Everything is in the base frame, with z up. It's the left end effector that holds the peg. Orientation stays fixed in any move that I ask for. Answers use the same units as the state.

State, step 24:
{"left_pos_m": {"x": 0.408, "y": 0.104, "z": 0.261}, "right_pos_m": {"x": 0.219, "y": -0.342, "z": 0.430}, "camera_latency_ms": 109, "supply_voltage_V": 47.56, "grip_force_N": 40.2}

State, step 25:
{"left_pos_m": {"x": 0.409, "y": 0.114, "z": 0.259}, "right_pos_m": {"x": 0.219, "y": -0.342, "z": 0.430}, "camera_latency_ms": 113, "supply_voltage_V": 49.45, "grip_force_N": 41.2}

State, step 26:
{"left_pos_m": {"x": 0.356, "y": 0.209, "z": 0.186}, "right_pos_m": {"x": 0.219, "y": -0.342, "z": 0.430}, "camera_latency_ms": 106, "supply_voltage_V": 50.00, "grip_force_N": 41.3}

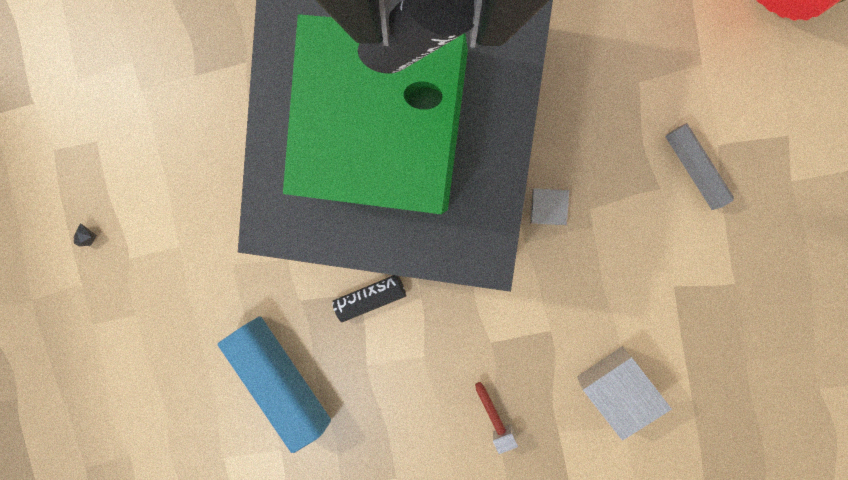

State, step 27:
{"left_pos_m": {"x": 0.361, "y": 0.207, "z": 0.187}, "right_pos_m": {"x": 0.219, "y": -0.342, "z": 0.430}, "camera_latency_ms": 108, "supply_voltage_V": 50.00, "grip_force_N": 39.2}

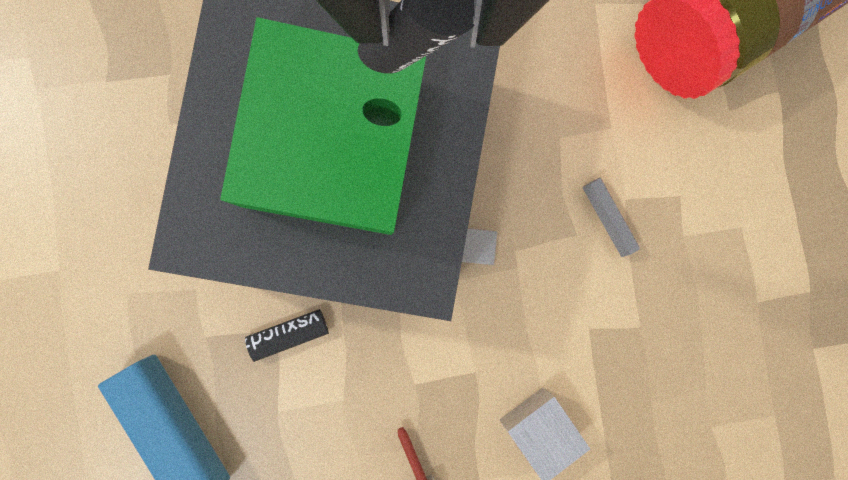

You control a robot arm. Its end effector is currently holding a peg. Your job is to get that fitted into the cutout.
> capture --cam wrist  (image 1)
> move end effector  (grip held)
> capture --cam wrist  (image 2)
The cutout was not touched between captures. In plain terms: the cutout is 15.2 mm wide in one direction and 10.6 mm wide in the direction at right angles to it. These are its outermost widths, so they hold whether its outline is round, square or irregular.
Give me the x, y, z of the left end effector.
{"x": 0.361, "y": 0.207, "z": 0.187}
